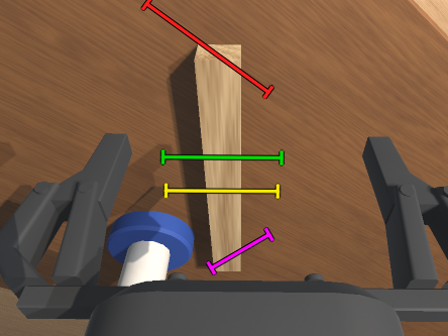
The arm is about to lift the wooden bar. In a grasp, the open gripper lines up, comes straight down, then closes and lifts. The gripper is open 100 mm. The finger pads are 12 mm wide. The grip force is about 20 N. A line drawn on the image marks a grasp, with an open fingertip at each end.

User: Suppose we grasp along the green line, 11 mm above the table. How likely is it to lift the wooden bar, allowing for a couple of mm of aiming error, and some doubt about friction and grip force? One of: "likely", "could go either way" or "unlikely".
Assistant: likely
